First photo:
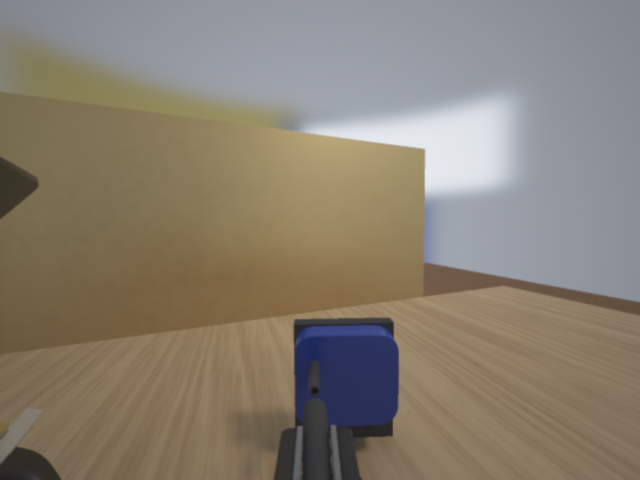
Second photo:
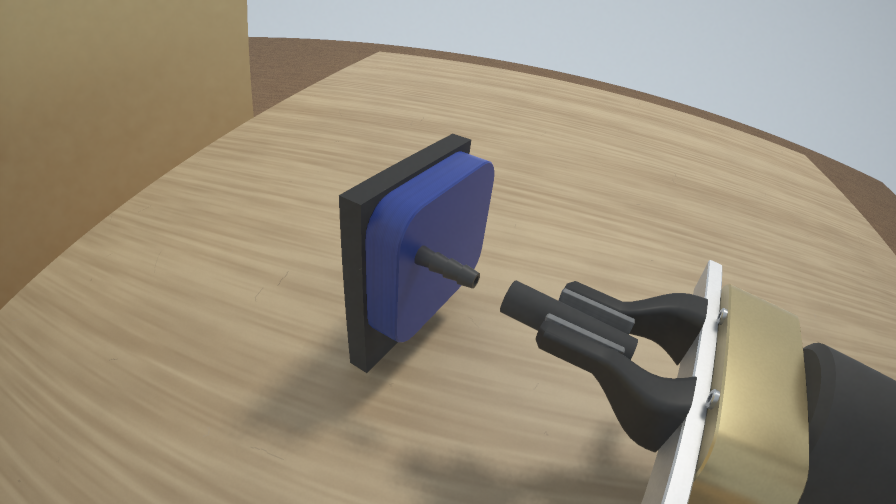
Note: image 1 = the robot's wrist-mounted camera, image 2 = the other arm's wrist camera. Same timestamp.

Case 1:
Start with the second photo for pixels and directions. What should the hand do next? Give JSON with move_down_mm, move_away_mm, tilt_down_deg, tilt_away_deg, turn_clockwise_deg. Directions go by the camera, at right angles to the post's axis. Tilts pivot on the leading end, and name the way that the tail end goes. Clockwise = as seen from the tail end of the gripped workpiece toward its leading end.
{"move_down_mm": -0.1, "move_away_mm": -0.1, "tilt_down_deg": -1, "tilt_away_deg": -4, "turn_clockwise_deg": 0}
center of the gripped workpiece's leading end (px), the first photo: [314, 408]
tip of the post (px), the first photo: [314, 391]
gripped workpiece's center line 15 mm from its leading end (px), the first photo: [315, 441]
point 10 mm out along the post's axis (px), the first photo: [314, 406]
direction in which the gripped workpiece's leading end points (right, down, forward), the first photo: [-0.06, -0.12, 0.99]
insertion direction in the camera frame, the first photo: [-0.02, -0.05, 1.00]
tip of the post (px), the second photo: [476, 280]
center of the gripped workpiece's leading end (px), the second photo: [507, 295]
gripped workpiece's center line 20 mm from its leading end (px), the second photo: [568, 325]
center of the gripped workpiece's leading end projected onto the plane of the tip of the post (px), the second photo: [475, 281]
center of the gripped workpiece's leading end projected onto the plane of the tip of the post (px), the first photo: [314, 391]
